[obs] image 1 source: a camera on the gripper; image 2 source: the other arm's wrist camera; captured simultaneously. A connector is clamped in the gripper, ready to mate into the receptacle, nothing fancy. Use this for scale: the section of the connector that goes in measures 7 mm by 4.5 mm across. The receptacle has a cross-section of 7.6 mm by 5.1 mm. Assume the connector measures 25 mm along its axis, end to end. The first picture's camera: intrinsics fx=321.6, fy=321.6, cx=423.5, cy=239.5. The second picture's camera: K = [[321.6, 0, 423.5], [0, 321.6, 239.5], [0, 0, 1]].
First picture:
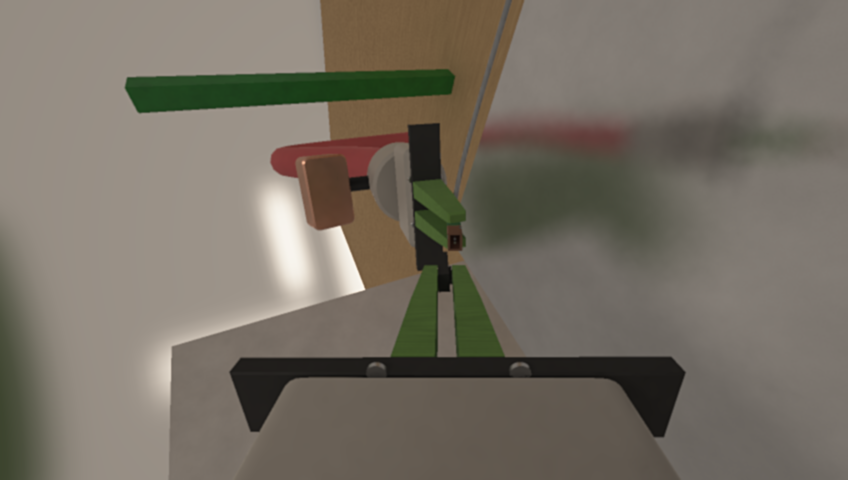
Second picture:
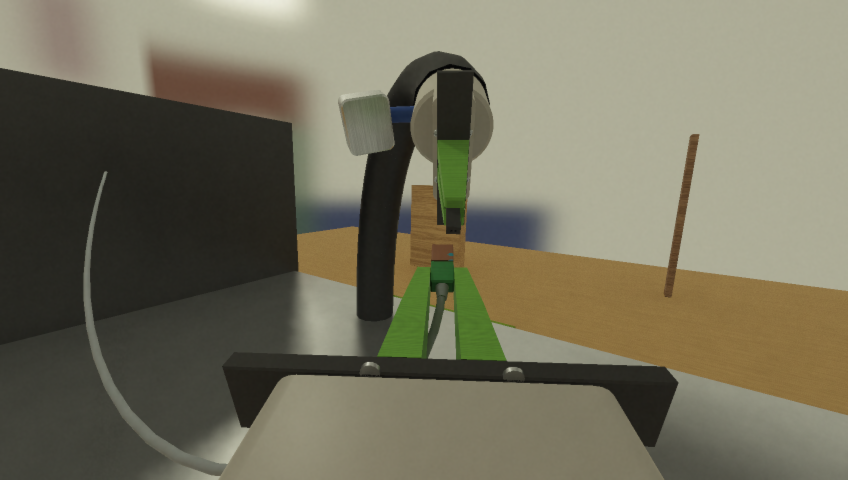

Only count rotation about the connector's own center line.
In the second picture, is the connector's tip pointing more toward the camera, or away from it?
toward
